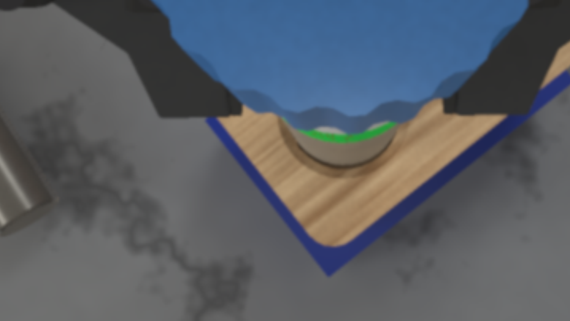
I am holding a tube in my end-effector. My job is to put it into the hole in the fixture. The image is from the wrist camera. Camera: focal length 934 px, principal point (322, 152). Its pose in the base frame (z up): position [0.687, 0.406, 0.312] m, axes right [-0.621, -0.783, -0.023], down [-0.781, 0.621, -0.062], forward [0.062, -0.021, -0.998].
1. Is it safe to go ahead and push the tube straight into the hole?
Yes. It's lined up and straight, so push it straight in.

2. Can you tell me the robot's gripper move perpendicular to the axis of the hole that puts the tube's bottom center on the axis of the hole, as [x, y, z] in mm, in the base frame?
[0.0, 0.0, 0.0]

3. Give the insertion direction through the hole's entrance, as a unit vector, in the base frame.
[0.00, 0.00, -1.00]

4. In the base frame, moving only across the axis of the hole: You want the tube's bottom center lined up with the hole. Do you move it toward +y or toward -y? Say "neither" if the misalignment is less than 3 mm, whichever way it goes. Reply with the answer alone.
neither

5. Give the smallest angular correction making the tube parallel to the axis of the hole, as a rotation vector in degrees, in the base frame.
[0, 0, 0]

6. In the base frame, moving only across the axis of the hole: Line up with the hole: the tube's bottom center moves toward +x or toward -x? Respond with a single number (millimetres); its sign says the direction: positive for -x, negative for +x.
0.0
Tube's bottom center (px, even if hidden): (343, 108)
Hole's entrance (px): (343, 111)
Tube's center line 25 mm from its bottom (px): (343, 92)
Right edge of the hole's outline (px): (400, 111)
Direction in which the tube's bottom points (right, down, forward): [0.02, 0.06, 1.00]
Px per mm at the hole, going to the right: 4.8
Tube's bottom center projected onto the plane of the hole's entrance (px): (343, 111)
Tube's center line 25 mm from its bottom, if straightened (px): (343, 92)
